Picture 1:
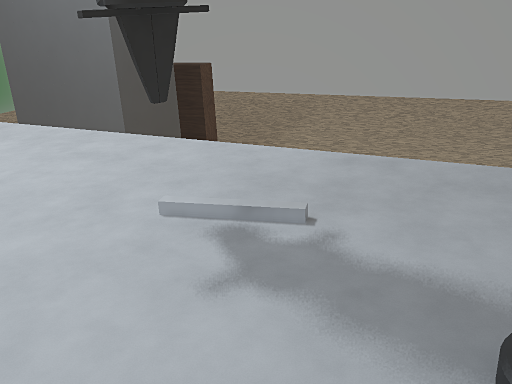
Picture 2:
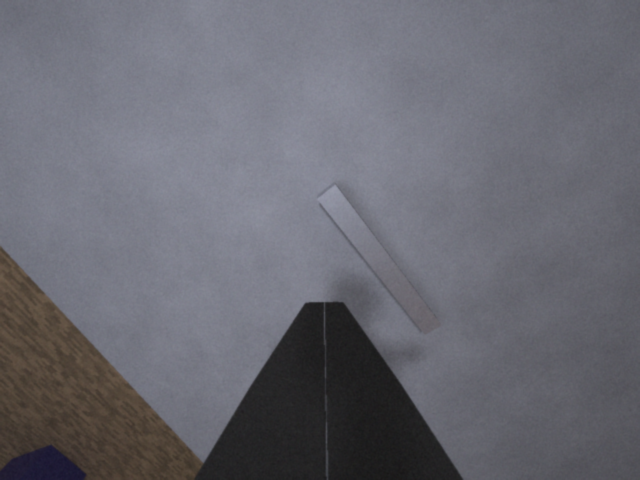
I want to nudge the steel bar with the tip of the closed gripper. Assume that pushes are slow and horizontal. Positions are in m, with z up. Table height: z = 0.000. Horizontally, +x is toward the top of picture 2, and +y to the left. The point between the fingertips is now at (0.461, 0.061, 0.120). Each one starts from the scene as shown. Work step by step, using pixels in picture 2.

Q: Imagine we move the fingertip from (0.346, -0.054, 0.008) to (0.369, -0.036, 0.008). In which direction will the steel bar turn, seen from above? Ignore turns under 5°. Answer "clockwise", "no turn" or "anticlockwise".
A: Center of mass: (382, 263)
Path: (445, 342) to (430, 321)
Looking along the push, its line passes 0.002 m right of the center of mass.
That leaves almost no lever to turn it.
Answer: no turn

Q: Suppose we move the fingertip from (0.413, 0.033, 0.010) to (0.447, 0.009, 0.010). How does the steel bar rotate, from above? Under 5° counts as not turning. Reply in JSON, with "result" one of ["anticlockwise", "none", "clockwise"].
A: Center of mass: (382, 263)
Path: (356, 279) to (388, 240)
Looking along the push, its line passes 0.010 m left of the center of mass.
Pushing on the left turns it clockwise.
Answer: {"result": "clockwise"}

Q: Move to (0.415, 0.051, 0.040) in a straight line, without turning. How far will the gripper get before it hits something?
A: Path of the gripper's tip: (324, 306) to (335, 296)
Height above the table: 0.120 m to 0.040 m
Nothing is in the way.
Answer: All the way

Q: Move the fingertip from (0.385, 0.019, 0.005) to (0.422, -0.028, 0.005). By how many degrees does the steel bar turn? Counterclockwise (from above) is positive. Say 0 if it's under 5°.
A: Center of mass: (382, 263)
Path: (369, 303) to (427, 267)
Looking along the push, its line passes 0.027 m right of the center of mass.
Pushing on the right turns it counterclockwise.
Answer: 30

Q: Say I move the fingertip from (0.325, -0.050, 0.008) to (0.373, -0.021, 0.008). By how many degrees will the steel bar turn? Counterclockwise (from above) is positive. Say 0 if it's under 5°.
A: Center of mass: (382, 263)
Path: (438, 359) to (414, 317)
The line of the push goes through the center of mass.
That leaves almost no lever to turn it.
Answer: 0
